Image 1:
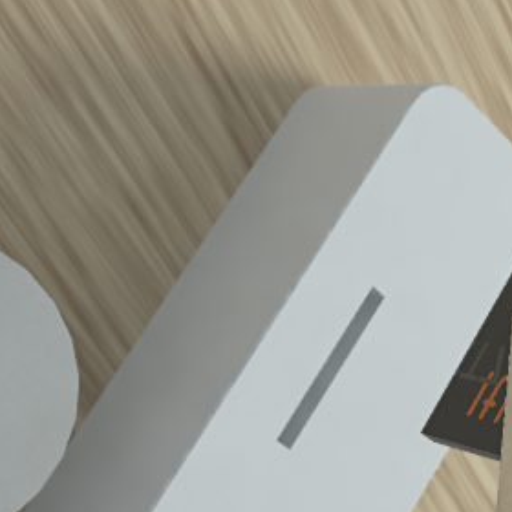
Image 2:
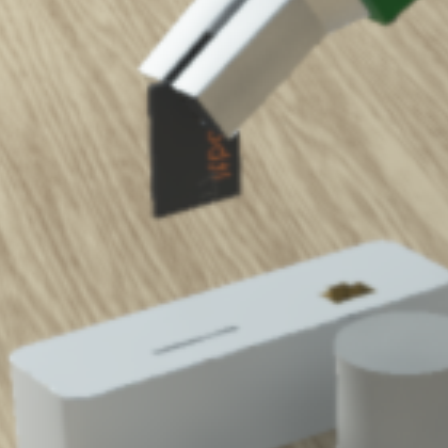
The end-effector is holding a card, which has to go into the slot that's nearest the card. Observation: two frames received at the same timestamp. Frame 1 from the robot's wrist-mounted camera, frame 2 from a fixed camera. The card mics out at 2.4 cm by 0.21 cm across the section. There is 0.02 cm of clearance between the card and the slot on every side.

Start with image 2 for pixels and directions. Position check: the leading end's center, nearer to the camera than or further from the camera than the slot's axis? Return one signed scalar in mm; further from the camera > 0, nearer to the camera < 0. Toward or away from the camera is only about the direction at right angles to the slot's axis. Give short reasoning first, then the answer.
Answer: Image 2: leading end at [197, 206], slot at [195, 340]
Image 1: leading end at [478, 344], slot at [331, 367]
Let g be the gap along the axis, d the offset away from image 2's camera, and s the offset to the right in image 2
s ≈ 1.8 mm
In image 2 it looks 31.0 mm out along the axis: 0.91 g + 0.42 d = 31.0
In image 1 it looks -6.1 mm across the axis (down is positive): 0.81 d + 0.59 s = -6.1
Solving: g = 38.1 mm, d = -8.8 mm
Final answer: -8.8
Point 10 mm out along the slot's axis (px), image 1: [373, 376]
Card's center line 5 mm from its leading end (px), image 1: [506, 349]
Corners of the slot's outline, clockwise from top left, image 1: [372, 285], [385, 296], [290, 450], [276, 440]
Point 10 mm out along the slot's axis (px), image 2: [194, 302]
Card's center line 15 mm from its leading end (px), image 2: [195, 145]
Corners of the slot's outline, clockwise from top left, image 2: [150, 351], [234, 325], [240, 329], [156, 355]
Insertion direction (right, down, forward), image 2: [0.04, 0.85, 0.52]
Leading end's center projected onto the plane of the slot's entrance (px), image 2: [203, 355]
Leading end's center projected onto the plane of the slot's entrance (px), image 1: [298, 311]
